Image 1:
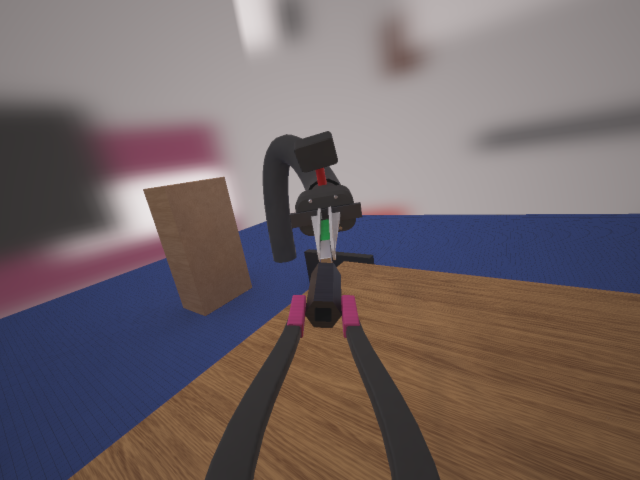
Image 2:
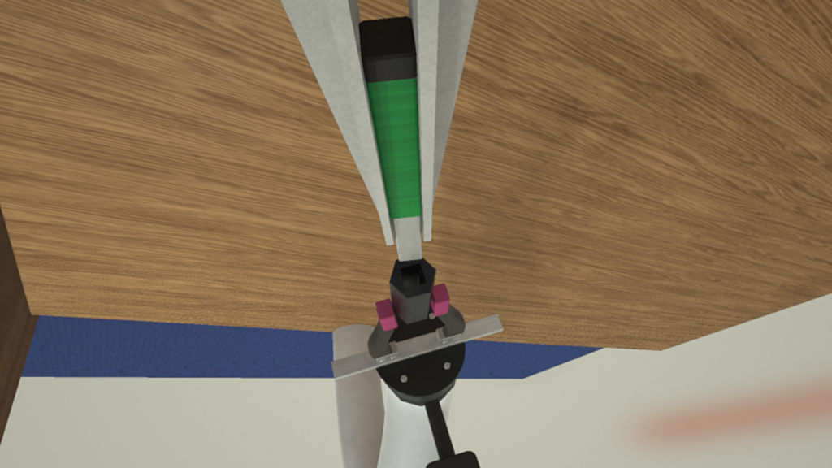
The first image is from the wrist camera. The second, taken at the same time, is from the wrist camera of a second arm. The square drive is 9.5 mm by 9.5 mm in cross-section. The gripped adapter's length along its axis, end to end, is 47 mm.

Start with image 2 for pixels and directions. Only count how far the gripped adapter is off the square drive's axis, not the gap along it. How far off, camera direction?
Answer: 3 mm too close to the camera.

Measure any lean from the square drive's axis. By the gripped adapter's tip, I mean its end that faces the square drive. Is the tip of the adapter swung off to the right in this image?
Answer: Yes.

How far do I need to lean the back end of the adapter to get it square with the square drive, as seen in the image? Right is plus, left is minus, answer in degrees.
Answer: 2°

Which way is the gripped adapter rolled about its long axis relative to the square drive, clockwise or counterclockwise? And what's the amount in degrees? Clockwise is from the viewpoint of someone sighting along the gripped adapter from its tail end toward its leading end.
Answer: clockwise, 10 degrees
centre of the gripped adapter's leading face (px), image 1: (326, 273)
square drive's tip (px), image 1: (326, 262)
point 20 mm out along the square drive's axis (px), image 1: (326, 274)
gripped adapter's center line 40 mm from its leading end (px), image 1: (323, 307)
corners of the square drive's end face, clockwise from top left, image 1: (320, 259), (330, 257), (331, 266), (322, 268)
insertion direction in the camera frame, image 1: [0.00, -0.38, 0.93]
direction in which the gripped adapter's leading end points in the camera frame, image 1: [0.04, -0.38, 0.92]
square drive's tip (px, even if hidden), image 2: (409, 249)
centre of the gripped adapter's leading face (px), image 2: (413, 275)
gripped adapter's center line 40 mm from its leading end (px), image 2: (412, 300)
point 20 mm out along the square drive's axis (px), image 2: (411, 267)
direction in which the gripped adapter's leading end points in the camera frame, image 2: [0.01, -0.42, -0.91]
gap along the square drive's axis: 23 mm
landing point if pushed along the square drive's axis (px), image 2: (411, 256)
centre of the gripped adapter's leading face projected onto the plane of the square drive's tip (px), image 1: (325, 259)
